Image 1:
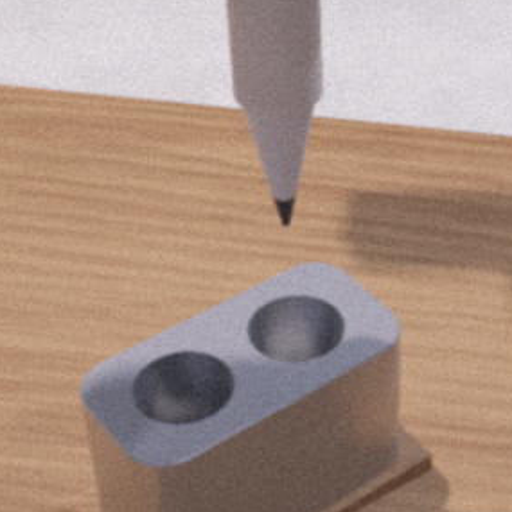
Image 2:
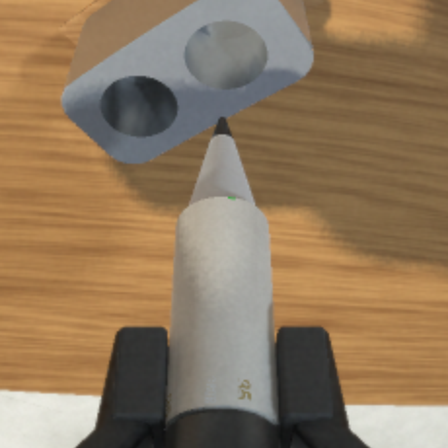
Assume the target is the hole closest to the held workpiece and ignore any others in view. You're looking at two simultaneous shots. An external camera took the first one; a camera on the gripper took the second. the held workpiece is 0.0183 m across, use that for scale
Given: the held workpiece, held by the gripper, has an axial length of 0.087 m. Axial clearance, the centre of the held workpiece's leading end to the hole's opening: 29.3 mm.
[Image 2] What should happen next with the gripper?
It's lined up and straight, so guide it straight in.
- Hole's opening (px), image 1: [296, 327]
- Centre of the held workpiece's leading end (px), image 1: [286, 223]
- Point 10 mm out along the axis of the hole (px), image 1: [294, 294]
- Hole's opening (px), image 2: [226, 56]
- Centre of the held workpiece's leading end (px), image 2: [222, 119]
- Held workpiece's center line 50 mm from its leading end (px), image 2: [222, 291]
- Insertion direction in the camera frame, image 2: [0.00, -0.81, 0.58]
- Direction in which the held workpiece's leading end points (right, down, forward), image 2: [0.00, -0.82, 0.58]
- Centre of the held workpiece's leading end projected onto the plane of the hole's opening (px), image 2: [222, 52]
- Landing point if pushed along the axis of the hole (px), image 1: [291, 324]
